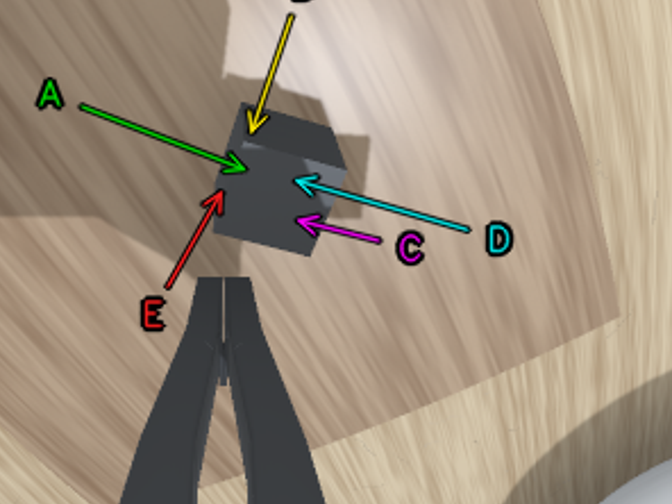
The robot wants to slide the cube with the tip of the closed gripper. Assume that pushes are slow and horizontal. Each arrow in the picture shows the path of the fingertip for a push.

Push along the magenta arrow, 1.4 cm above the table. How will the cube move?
It slides, and turns clockwise by about 20° (seen from above).
